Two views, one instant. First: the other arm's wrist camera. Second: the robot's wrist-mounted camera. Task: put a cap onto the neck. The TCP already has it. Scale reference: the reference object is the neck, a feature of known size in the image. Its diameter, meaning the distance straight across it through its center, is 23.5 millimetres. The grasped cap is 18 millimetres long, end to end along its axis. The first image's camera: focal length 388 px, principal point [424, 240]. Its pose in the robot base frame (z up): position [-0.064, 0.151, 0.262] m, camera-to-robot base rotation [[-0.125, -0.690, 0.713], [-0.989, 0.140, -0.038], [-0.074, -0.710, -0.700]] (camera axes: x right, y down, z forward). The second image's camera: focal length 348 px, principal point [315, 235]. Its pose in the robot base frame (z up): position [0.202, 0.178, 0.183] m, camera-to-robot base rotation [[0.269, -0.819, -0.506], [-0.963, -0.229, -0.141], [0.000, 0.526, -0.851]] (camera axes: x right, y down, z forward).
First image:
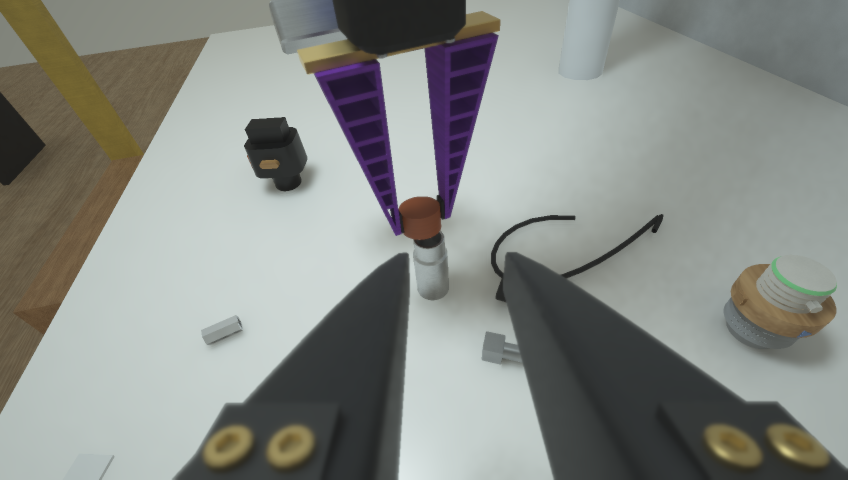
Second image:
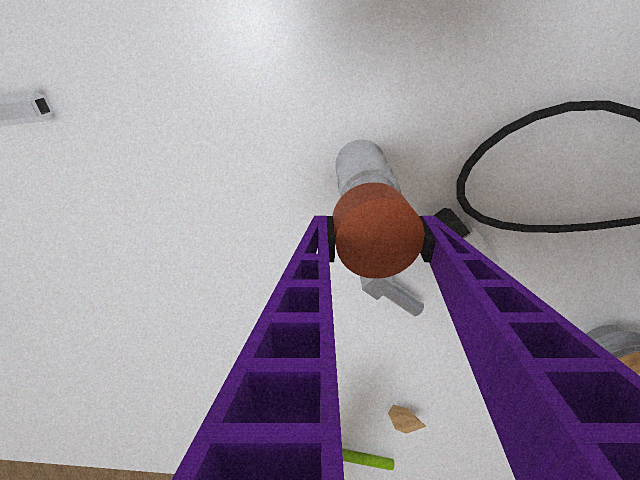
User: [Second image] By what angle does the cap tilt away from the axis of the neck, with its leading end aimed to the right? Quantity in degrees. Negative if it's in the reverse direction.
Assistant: -4
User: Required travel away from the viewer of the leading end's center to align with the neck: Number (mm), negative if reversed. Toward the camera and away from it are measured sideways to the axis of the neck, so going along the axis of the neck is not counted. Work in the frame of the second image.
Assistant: 4
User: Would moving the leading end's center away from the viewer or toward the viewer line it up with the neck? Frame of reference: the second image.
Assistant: away
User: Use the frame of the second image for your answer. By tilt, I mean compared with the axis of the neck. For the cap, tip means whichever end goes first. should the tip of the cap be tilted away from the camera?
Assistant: no
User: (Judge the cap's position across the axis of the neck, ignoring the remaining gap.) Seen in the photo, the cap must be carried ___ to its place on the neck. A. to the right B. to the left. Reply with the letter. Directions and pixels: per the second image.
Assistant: A
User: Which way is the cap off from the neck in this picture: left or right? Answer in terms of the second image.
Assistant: left
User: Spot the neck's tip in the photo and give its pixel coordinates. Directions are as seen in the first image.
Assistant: [428, 237]
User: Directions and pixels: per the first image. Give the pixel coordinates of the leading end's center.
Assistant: [421, 227]
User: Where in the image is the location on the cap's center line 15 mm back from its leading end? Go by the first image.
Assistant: [419, 210]
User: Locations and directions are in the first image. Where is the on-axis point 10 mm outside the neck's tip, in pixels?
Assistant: [427, 227]
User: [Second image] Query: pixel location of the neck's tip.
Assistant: [376, 216]
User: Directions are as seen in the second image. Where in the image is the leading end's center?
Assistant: [370, 219]
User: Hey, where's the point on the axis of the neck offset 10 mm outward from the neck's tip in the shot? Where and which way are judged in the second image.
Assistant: [380, 229]
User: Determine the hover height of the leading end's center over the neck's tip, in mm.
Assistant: 9 mm
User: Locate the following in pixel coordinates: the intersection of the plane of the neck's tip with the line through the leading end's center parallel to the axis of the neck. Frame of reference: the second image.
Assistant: [367, 209]
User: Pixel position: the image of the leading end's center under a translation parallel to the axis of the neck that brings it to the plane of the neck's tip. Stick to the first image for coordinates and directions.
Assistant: [422, 236]
